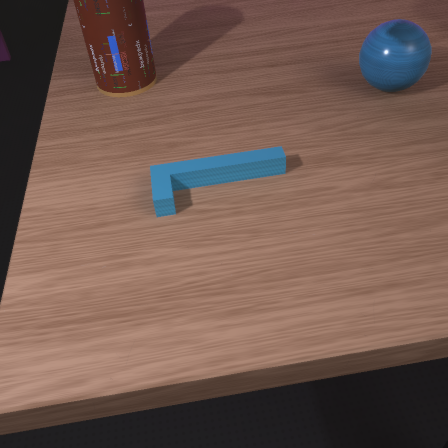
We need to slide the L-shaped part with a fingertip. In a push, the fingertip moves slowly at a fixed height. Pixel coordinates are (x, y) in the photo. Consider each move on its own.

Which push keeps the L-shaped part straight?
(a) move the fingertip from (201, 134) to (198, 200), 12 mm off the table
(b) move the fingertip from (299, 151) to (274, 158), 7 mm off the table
(b)
